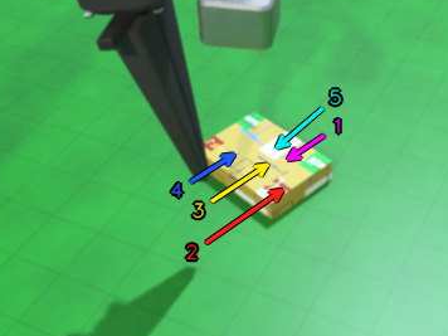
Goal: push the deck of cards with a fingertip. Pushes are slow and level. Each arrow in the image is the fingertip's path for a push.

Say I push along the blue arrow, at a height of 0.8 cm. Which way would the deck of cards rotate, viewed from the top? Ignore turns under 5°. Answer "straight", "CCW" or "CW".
CW

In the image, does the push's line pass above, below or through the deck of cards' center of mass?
Above it

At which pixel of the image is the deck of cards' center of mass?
(263, 162)

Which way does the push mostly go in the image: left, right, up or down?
right
